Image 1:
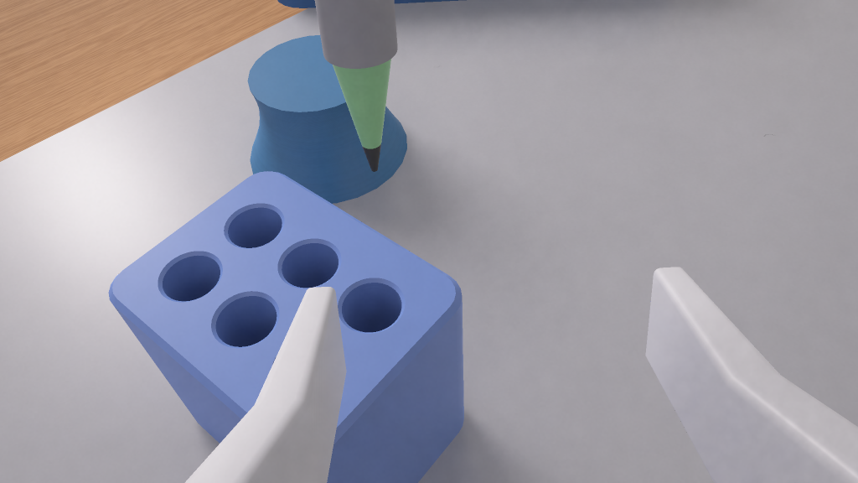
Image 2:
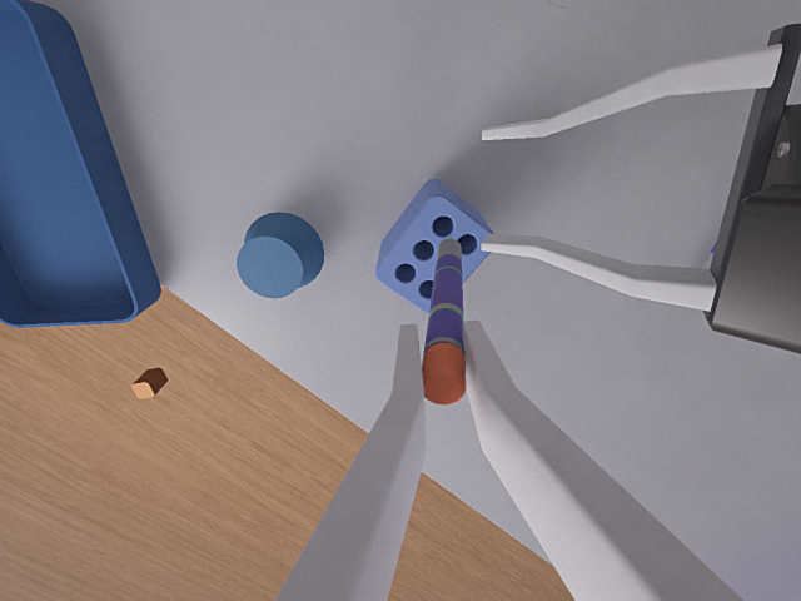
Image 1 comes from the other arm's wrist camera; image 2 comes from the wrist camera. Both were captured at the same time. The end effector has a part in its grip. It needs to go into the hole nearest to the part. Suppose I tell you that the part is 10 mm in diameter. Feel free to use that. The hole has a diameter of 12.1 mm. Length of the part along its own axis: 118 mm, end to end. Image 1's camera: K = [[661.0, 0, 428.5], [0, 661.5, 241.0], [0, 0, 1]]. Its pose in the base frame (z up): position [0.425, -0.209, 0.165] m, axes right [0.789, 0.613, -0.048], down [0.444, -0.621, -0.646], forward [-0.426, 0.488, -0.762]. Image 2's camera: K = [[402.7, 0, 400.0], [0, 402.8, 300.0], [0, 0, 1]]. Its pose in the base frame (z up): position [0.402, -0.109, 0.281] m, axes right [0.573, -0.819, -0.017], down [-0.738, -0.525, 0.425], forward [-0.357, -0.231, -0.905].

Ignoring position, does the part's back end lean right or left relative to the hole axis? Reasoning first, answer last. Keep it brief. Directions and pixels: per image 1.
Leading end at (374, 169)
20 mm back along its center line: (360, 51)
If it were straight, that would be at (357, 59)
The difference has a component of 4.6 px right
At about 7.48 px/mm, that's 4.6 / 7.48 = 0.6 mm
Its back end leans asin(0.6 / 20) = 2° that way, so its leading end points left
Answer: Right
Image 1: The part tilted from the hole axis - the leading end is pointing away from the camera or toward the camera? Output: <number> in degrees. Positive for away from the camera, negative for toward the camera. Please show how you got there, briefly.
If it were straight, the part would be seen about 47° from end-on
It's seen about 53° from end-on
Its back end leans 53 - 47 = 6° away from the camera, so its leading end points toward the camera
Answer: -6
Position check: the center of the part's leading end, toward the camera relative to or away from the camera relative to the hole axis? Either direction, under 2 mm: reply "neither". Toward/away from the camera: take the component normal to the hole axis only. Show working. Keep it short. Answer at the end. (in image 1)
Image 1: leading end at (374, 169), hole at (371, 304)
Image 2: leading end at (450, 237), hole at (443, 226)
Let g be the gap along the axis, d the offset away from image 1's camera, and s the offset to the right in image 1
s ≈ 4.6 mm
In image 1 it looks 20.4 mm out along the axis: 0.58 g + 0.81 d - 0.02 s = 20.4
In image 2 it looks 1.8 mm across the axis (right is positive): -1.0 d + 0.1 s = 1.8
Solving: g = 37.2 mm, d = -1.3 mm
Answer: neither
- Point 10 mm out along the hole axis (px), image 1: (365, 274)
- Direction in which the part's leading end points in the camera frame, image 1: [0.04, 0.73, 0.69]
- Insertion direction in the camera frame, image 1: [0.05, 0.65, 0.76]
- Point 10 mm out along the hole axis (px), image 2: (444, 231)
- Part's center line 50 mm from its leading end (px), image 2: (448, 274)
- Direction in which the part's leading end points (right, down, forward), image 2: [0.13, -0.42, 0.90]
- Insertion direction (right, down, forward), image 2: [0.02, -0.43, 0.91]
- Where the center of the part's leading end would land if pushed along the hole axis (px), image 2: (443, 218)
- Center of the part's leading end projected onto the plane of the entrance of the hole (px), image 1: (395, 305)
